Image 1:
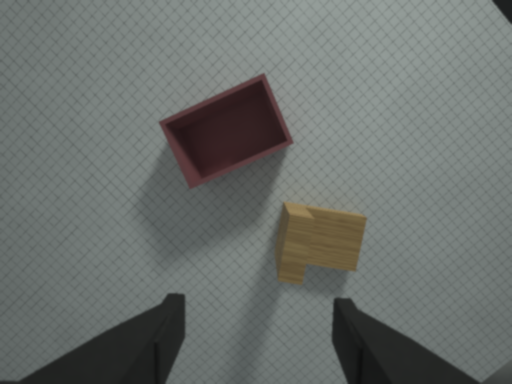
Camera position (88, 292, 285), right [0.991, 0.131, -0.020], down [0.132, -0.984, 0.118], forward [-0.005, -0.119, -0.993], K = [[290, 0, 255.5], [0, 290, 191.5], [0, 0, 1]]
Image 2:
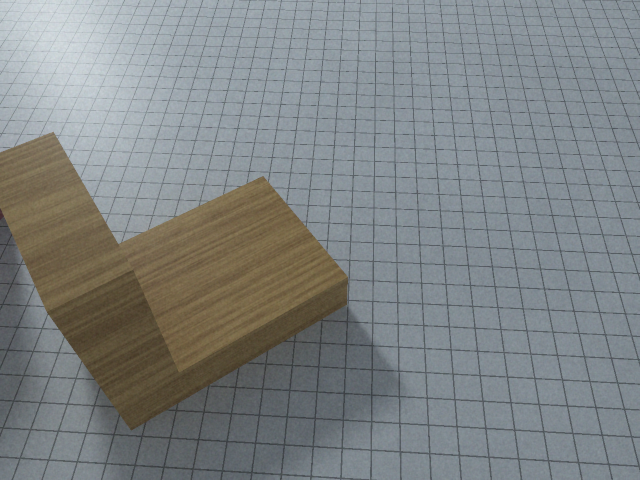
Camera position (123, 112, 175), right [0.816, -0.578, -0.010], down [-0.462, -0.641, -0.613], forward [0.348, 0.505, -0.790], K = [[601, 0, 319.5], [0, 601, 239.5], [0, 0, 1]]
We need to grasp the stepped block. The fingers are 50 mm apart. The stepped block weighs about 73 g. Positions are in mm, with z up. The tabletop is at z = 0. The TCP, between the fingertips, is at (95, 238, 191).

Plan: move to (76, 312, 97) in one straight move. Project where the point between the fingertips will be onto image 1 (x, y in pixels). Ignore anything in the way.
(246, 123)

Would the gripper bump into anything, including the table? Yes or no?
No

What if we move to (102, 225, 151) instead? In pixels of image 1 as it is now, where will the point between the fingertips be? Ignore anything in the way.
(271, 299)

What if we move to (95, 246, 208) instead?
(261, 324)
